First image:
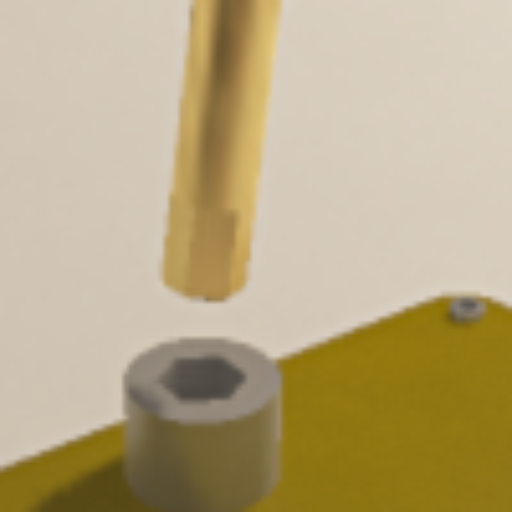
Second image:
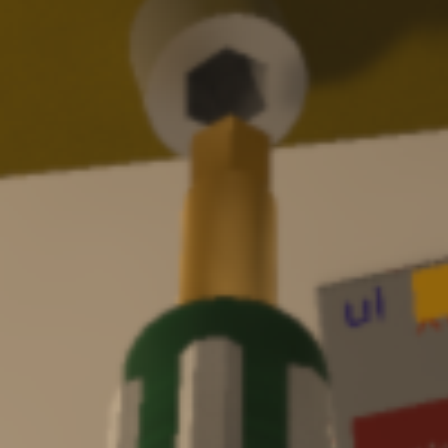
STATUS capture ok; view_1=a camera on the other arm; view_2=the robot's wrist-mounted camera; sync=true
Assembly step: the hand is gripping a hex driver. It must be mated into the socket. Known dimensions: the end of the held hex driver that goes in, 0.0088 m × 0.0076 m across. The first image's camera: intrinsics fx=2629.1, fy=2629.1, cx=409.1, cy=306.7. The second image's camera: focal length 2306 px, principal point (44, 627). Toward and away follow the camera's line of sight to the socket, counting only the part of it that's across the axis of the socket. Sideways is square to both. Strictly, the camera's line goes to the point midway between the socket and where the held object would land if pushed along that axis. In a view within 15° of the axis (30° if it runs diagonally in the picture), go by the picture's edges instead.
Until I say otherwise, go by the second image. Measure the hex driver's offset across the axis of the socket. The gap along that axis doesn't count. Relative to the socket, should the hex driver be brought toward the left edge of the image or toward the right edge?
It should be brought toward the right edge.
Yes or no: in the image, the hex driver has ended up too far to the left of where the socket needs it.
Yes
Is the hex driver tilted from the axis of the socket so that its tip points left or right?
Right
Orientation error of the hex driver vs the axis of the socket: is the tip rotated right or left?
Right
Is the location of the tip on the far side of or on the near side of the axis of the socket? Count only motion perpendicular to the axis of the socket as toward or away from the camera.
Far side
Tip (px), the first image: (202, 288)
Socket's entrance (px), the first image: (202, 378)
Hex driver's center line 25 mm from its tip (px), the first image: (230, 51)
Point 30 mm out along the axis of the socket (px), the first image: (198, 118)
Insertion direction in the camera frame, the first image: [-0.03, 0.85, 0.52]
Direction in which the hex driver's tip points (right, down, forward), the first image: [-0.14, 0.92, 0.36]
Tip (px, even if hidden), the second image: (231, 151)
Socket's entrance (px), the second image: (226, 91)
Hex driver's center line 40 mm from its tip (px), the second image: (224, 410)
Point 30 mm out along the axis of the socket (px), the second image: (288, 241)
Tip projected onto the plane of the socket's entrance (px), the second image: (213, 107)
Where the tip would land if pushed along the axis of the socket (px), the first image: (203, 367)
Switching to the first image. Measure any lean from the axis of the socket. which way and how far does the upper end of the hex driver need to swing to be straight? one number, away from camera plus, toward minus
-10°
